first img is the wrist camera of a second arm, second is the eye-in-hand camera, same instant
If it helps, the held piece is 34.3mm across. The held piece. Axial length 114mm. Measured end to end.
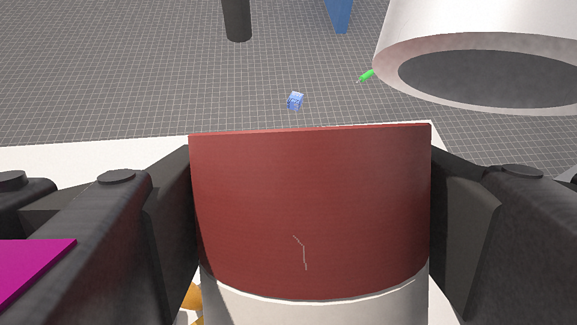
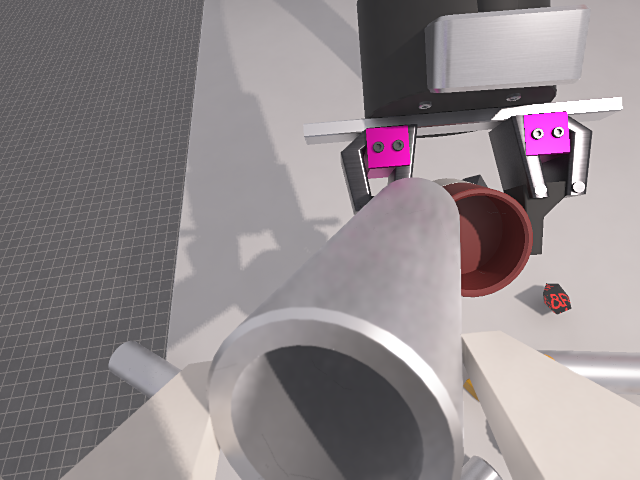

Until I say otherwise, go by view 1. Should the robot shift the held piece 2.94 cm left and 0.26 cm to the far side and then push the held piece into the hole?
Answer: Not yet. Swing the held piece's tail end 16.6° left and 7.8° to the near side, pivoting on its leading end. Then make that move, and guide it straight in.
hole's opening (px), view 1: (305, 128)
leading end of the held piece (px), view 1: (481, 84)
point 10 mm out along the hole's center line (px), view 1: (303, 78)
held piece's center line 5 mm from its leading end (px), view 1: (492, 52)
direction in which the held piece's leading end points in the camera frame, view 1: [-0.27, 0.96, 0.09]
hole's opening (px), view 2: (476, 244)
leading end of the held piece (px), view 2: (412, 222)
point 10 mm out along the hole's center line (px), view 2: (486, 251)
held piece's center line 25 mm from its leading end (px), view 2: (404, 240)
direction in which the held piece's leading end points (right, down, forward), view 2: [0.31, -0.28, 0.91]
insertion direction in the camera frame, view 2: [0.00, -0.24, 0.97]
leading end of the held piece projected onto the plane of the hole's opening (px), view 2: (409, 219)
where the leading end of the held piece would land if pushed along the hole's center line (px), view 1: (480, 120)
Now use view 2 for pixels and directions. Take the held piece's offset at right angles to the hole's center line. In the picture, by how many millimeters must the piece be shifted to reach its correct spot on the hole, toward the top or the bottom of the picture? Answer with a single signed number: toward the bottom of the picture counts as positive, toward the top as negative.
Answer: +10.3 mm
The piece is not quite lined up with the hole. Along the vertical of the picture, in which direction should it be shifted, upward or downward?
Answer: Downward
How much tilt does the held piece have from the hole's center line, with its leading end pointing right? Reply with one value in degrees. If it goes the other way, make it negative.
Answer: +18.1
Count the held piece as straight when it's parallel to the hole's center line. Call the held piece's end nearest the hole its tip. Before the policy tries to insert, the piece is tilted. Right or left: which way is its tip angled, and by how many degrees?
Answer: Right, 18.1 degrees
